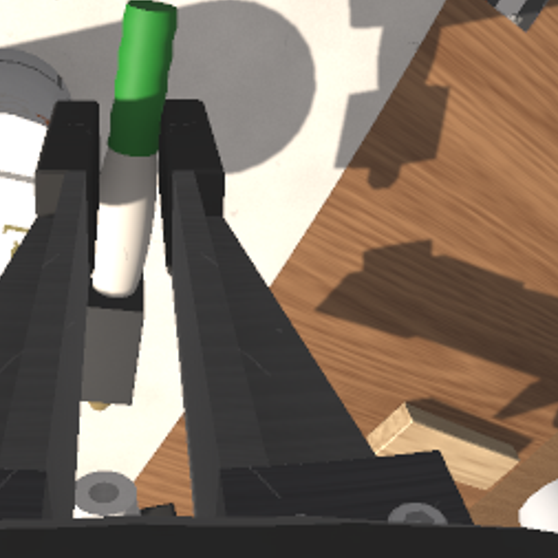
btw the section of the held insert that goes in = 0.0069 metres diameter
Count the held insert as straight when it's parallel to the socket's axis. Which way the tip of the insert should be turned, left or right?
It should be turned to the right.
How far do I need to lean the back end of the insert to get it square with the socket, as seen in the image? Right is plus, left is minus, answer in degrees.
-7°
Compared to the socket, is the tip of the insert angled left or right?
Left.
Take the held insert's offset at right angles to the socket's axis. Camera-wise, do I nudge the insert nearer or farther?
nearer
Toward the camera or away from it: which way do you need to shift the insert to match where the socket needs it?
Toward
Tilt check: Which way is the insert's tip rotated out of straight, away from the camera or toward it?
The tip is rotated 5° away from the camera.
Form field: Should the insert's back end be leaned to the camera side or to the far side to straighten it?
The back end should be leaned 5° to the far side.
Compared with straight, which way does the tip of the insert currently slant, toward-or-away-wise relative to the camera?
Away from the camera
